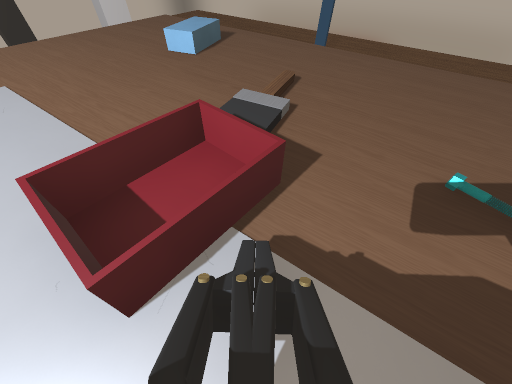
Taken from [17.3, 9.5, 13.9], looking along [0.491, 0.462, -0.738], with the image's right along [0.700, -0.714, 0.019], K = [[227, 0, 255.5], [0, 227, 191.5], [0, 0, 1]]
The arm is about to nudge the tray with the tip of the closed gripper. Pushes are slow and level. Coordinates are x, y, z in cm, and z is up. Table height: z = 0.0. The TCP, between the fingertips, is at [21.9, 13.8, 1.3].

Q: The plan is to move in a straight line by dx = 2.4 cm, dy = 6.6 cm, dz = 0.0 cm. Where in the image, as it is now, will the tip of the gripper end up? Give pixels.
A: [216, 179]

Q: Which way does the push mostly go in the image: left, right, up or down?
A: up

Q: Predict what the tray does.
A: It slides, and turns counterclockwise by about 15° (seen from above).
